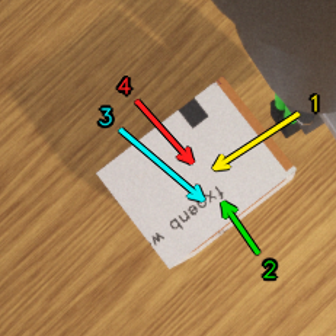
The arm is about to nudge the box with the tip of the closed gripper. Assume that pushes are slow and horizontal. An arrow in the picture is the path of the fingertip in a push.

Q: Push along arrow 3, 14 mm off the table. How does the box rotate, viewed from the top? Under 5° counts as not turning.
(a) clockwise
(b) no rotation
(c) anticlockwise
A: c
